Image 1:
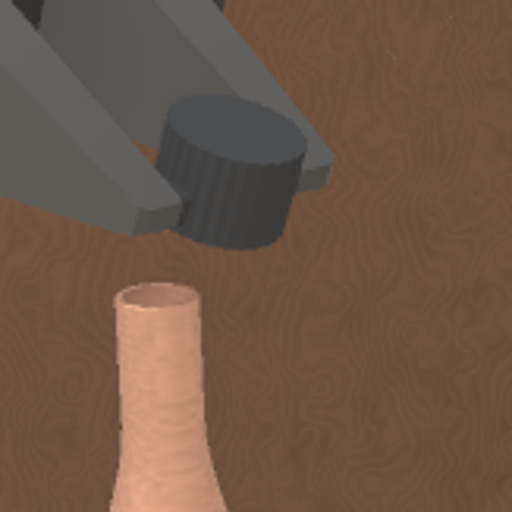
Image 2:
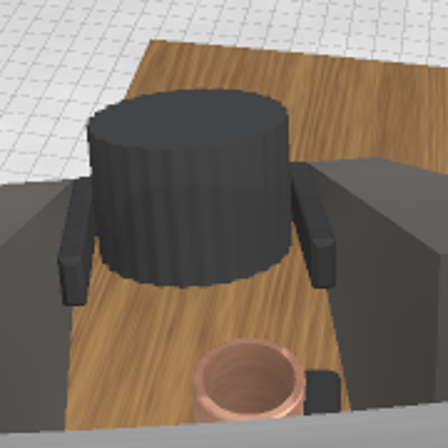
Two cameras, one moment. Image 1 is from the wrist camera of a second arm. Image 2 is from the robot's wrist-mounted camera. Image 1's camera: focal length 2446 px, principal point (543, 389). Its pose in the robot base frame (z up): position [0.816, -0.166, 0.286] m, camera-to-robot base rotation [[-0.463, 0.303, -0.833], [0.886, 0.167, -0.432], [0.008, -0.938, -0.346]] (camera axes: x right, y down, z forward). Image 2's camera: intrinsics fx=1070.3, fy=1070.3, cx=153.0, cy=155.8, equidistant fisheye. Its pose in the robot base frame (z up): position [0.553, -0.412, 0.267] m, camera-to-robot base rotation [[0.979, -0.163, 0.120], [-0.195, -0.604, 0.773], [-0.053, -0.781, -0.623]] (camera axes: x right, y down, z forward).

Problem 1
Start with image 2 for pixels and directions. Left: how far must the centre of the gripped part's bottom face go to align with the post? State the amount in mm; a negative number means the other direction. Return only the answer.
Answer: -4.8

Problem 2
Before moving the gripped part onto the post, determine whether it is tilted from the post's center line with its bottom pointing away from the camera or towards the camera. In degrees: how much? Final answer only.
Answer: 19° towards

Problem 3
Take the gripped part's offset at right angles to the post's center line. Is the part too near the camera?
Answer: No

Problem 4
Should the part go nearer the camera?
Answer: Yes
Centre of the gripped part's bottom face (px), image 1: (216, 213)
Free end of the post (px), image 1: (157, 295)
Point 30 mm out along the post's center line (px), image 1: (146, 67)
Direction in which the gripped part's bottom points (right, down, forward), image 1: [-0.28, 0.82, 0.50]
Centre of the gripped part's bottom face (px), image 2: (195, 244)
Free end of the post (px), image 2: (248, 378)
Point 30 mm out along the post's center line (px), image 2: (251, 125)
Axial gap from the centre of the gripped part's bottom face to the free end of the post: 11.3 mm
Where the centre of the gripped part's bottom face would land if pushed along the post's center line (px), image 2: (198, 327)
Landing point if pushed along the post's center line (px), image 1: (219, 297)
